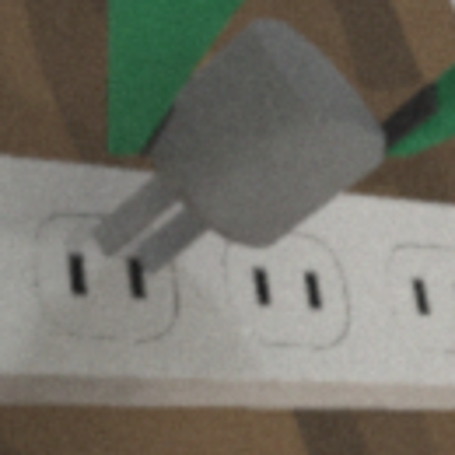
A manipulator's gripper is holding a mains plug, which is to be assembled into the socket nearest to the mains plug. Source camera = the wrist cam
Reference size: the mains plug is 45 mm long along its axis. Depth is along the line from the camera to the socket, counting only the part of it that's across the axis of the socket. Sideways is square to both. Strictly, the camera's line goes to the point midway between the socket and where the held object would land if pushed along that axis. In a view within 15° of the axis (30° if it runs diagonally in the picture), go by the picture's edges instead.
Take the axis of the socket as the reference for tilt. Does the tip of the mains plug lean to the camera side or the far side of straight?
It leans to the camera side, by 31.1°.
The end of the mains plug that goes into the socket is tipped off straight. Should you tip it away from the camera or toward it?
away
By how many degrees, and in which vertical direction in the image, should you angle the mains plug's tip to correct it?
6.4° up
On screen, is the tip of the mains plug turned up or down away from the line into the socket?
down
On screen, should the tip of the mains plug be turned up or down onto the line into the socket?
up
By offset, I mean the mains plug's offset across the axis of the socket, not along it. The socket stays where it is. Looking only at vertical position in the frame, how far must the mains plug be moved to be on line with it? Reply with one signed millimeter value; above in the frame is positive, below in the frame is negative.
-2.0 mm
